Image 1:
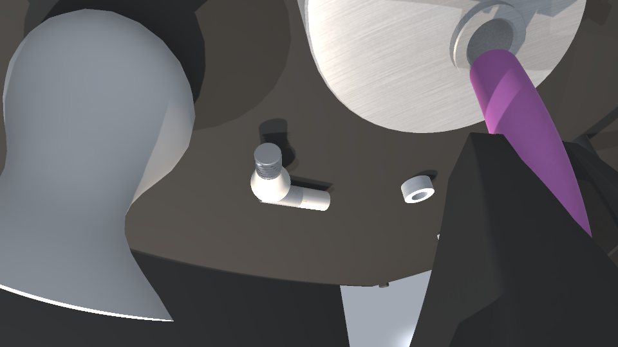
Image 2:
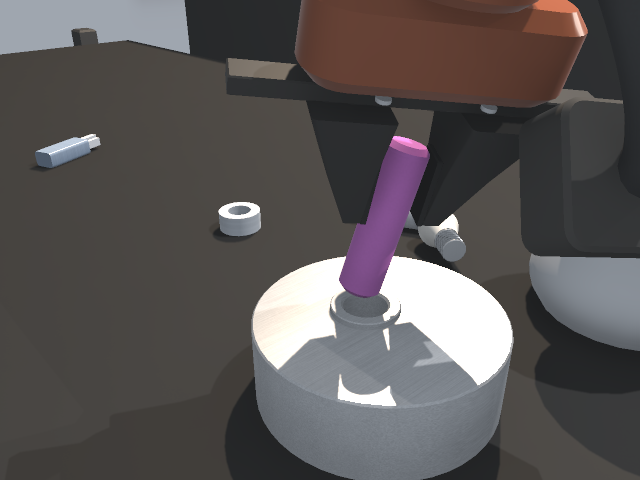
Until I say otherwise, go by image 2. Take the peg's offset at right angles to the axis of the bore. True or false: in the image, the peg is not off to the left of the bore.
False
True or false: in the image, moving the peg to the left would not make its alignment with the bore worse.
False
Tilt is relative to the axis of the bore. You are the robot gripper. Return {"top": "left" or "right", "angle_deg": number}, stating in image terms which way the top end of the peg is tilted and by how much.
{"top": "right", "angle_deg": 15.9}
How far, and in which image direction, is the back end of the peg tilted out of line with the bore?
15.9° to the right
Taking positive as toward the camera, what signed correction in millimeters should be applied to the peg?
+5.8 mm
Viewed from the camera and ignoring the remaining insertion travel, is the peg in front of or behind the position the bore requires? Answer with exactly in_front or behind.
behind
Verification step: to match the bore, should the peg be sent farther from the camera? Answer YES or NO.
NO
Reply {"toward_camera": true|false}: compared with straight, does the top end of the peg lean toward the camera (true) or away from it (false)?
{"toward_camera": false}
